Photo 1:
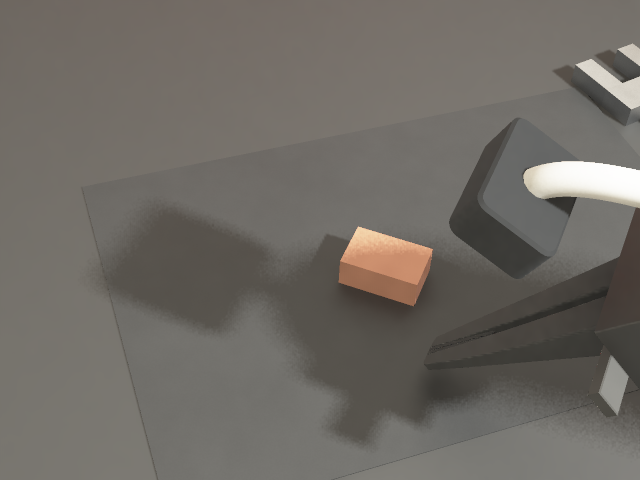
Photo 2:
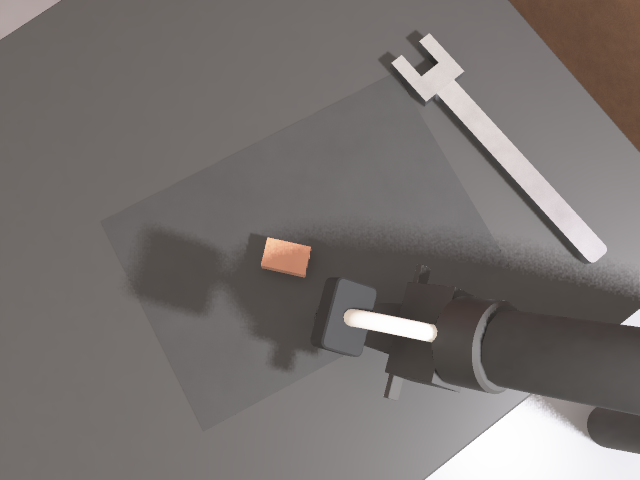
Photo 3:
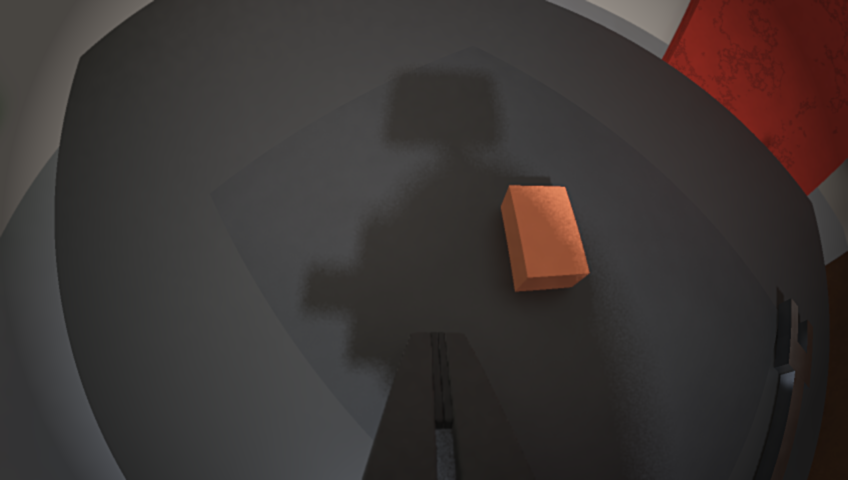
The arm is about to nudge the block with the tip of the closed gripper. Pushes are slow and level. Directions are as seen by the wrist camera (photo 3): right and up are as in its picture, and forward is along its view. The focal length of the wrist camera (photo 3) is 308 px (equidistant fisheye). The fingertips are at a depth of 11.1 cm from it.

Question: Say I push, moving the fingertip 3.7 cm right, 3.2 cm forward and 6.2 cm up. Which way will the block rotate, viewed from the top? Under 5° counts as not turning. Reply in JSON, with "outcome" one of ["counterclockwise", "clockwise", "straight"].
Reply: {"outcome": "clockwise"}

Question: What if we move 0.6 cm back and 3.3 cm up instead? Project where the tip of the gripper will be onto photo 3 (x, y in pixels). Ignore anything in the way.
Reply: [438, 248]

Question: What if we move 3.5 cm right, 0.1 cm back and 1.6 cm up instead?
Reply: [530, 292]

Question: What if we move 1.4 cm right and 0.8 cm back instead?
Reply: [479, 342]

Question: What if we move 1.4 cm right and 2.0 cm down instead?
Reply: [473, 383]
